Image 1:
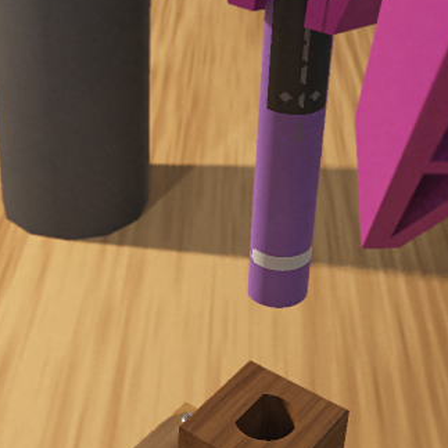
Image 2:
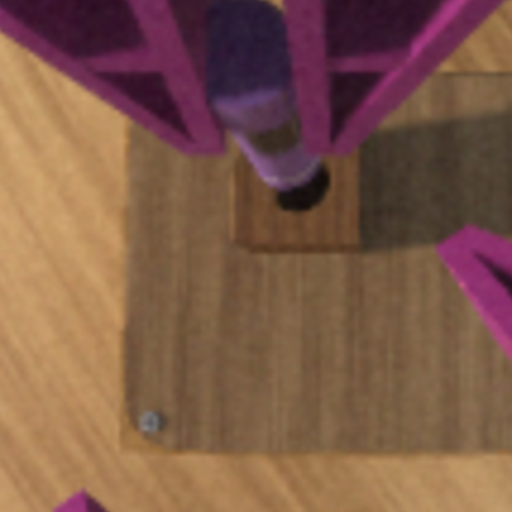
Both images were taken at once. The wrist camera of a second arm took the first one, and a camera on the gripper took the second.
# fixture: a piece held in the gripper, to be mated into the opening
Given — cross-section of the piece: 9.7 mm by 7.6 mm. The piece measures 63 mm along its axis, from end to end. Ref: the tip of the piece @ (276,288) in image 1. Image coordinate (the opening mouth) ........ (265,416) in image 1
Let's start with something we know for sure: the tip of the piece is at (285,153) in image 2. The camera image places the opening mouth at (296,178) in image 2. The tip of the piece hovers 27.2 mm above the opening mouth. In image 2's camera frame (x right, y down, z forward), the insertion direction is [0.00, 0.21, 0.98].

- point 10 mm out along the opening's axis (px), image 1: (269,372)
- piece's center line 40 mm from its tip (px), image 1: (295,52)
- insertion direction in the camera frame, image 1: [-0.05, 0.85, 0.52]
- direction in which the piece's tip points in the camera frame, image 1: [-0.04, 0.85, 0.52]
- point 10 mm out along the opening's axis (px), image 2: (293,171)
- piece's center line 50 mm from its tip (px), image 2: (253,81)
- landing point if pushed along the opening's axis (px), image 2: (295,176)
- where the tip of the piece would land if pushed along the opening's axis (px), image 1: (265,415)
